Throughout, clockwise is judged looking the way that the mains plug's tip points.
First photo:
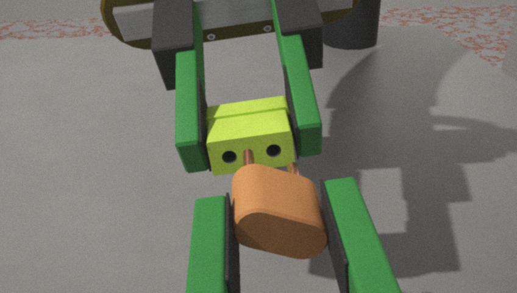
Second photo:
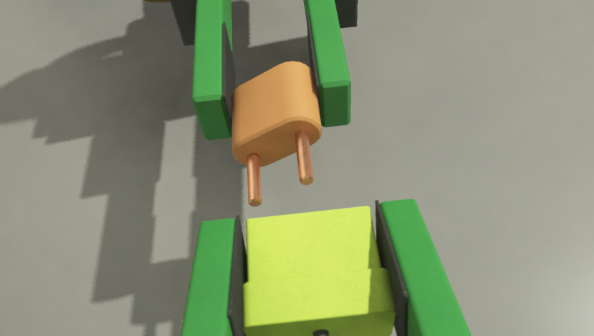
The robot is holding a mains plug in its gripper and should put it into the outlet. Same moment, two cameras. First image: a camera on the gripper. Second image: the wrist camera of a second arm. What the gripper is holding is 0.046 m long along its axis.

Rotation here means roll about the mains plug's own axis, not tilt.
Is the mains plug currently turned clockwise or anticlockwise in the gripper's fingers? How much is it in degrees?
28° clockwise
